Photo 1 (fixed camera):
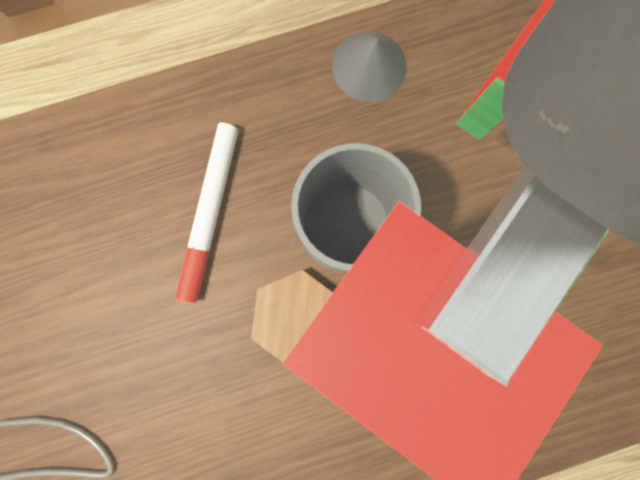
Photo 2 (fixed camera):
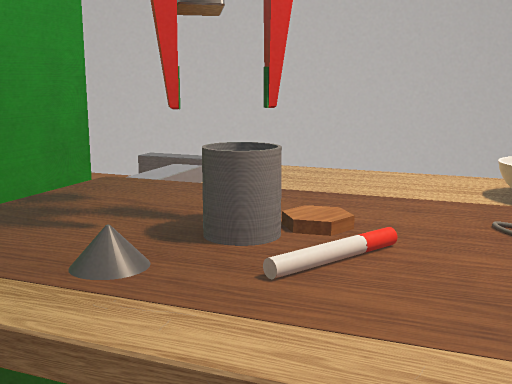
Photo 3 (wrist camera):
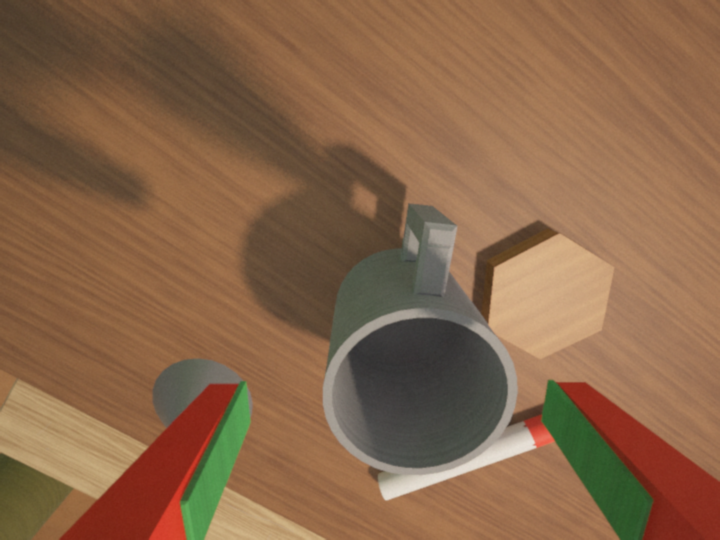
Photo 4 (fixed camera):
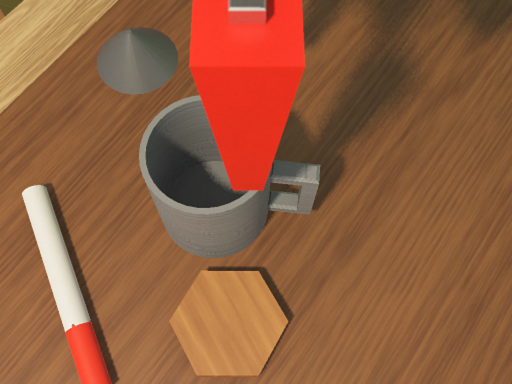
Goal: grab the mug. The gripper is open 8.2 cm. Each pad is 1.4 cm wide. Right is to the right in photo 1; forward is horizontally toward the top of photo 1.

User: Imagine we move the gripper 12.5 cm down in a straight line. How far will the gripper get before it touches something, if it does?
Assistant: About 3.4 cm
